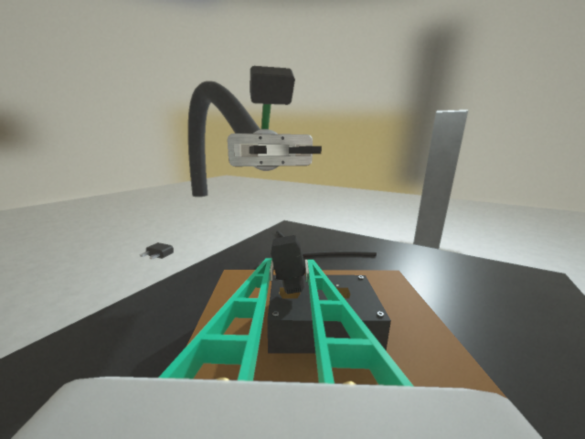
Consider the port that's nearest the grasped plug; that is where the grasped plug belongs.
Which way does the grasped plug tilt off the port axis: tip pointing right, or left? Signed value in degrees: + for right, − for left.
12

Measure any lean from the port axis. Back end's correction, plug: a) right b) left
a
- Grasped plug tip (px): (294, 287)
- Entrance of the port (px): (289, 292)
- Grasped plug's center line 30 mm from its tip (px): (286, 252)
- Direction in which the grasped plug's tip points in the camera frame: [0.19, 0.93, 0.30]

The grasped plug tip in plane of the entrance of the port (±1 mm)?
No
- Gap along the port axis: 6.6 mm
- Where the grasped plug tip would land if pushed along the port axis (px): (294, 295)
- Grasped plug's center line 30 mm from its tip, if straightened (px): (294, 252)
